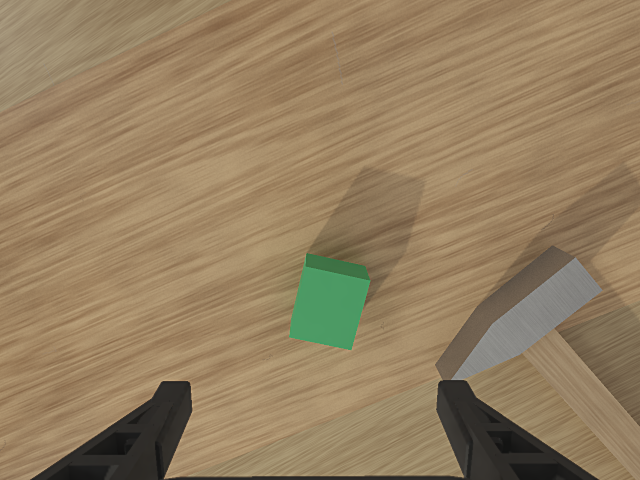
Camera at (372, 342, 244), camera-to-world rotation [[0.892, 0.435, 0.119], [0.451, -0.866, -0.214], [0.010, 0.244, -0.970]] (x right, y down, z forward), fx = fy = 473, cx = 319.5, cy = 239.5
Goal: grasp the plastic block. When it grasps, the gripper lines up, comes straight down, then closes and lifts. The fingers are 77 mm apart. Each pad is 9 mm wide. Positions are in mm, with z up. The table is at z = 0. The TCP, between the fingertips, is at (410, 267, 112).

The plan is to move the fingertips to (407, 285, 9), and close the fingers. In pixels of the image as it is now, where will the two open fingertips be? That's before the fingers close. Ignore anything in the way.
(250, 253) and (399, 253)

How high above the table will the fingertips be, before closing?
9 mm

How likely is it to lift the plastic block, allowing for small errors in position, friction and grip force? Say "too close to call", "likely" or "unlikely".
unlikely

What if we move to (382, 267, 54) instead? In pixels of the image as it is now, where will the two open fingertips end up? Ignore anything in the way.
(165, 293) and (346, 293)

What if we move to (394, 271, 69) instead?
(186, 311) and (381, 311)

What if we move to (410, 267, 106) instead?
(197, 385) and (431, 384)

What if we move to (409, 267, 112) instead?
(188, 395) and (433, 394)

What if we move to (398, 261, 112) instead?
(149, 398) and (394, 397)

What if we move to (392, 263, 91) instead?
(156, 352) and (373, 352)

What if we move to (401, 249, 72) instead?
(177, 366) and (368, 366)
